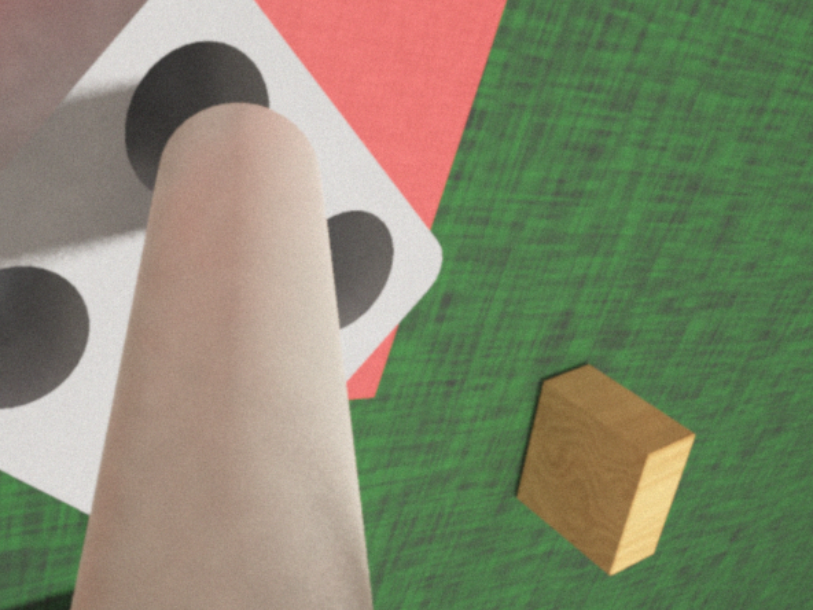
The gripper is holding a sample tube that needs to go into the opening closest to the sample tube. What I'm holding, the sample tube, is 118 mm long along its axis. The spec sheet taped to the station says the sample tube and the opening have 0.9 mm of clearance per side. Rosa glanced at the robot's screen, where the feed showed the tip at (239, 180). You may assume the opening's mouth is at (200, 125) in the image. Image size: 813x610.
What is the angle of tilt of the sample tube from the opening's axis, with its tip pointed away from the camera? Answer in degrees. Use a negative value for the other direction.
24

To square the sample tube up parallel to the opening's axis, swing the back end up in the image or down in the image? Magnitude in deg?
20 deg up

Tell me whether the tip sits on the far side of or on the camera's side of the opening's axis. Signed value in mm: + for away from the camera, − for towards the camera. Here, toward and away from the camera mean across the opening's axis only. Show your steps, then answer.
Tip at (239, 180), opening at (200, 125)
Gap along the axis ≈ 15.5 mm
Pushed straight in, it lands at (195, 148)
Its miss has a component of 8.7 px away from the camera
Scale that way ≈ 4.9 px/mm
Offset = 8.7 / 4.9 = 1.8 mm
Answer: 1.8

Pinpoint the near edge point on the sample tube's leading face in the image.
(186, 129)

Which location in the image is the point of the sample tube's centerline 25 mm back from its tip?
(237, 253)

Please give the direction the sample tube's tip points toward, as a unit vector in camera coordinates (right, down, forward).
[-0.02, -0.60, 0.80]

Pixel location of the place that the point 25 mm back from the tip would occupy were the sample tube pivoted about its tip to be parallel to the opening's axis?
(325, 241)

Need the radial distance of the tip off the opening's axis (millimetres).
4.1
